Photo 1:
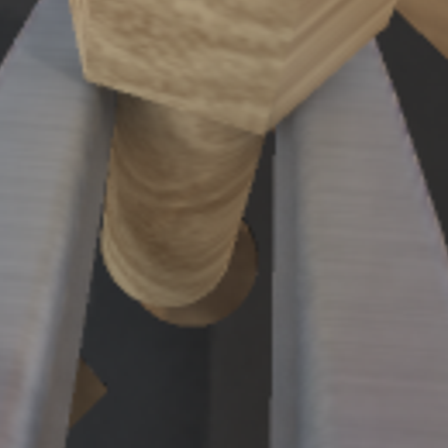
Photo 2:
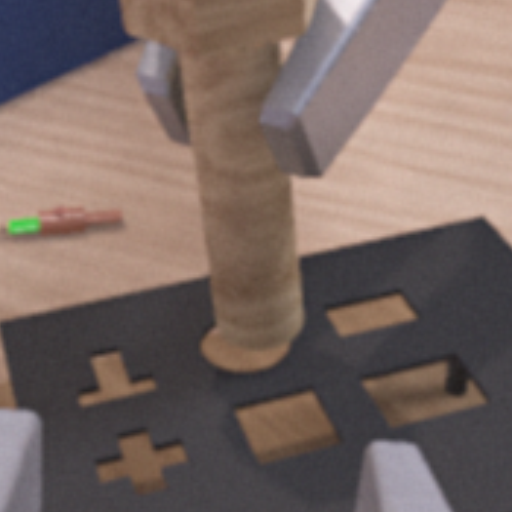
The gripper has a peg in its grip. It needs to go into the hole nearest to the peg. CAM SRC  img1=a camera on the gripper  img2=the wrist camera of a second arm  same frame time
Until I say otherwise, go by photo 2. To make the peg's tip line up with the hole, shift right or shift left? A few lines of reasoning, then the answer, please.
Tip at [259, 321], hole at [244, 341]
Gap along the axis ≈ 5.5 mm
Pushed straight in, it lands at [260, 345]
Its miss has a component of 15.5 px right
Scale that way ≈ 5.72 px/mm
Offset = 15.5 / 5.72 = 2.7 mm
=> left
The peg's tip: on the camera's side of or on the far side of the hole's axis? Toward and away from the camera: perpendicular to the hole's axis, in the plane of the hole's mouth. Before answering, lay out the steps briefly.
Photo 2: tip at [259, 321], hole at [244, 341]
Photo 1: tip at [166, 240], hole at [191, 256]
Let g be the gap along the axis, d the offset away from photo 2's camera, and s the offset to the right in photo 2
s ≈ 2.7 mm
In photo 2 it looks 3.3 mm out along the axis: 0.77 g + 0.64 d - 0.01 s = 3.3
In photo 1 it looks 1.1 mm out along the axis: 0.29 g - 0.78 d - 0.56 s = 1.1
Solving: g = 5.4 mm, d = -1.3 mm
=> camera's side
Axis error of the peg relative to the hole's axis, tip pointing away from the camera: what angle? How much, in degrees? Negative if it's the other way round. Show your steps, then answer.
Tip at [259, 321]
50 mm back along its center line: [231, 62]
If it were straight, that would be at [251, 53]
The difference has a component of 7.2 px towards the camera
At about 2.98 px/mm, that's 7.2 / 2.98 = 2.4 mm
Its top leans asin(2.4 / 50) = 3° that way, so its tip points away from the camera
=> 3
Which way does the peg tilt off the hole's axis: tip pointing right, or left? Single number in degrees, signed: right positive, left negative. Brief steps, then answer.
Tip at [259, 321]
50 mm back along its center line: [231, 62]
If it were straight, that would be at [251, 53]
The difference has a component of 20.5 px left
At about 6.9 px/mm, that's 20.5 / 6.9 = 3.0 mm
Its top leans asin(3.0 / 50) = 3° that way, so its tip points right
=> 3
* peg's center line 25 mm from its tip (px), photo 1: [185, 146]
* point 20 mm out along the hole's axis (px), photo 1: [201, 199]
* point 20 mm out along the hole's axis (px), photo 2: [241, 247]
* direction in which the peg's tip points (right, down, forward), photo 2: [0.11, 0.79, 0.60]
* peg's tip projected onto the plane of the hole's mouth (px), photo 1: [165, 255]
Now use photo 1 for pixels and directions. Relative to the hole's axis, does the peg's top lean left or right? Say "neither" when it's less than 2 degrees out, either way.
neither
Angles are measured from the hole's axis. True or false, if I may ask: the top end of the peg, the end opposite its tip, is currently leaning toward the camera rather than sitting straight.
False
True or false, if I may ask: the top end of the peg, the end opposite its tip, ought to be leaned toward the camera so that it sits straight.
True
